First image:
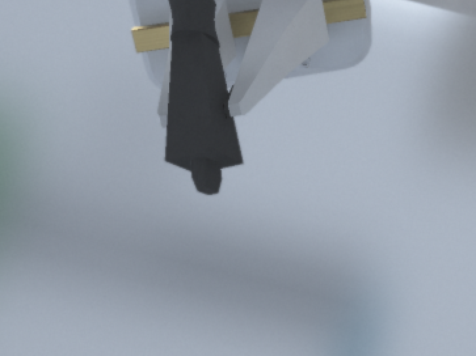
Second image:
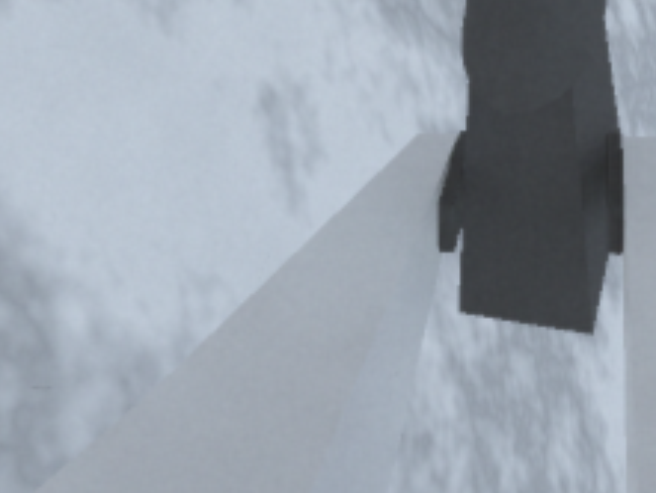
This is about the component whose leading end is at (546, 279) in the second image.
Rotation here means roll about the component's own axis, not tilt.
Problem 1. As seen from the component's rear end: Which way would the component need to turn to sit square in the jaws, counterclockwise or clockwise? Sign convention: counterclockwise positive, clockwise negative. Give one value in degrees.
+9
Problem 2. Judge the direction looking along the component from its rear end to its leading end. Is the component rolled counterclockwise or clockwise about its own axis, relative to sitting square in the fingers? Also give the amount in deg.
clockwise, 9°
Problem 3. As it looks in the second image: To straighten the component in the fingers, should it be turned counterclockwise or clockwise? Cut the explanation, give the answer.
counterclockwise
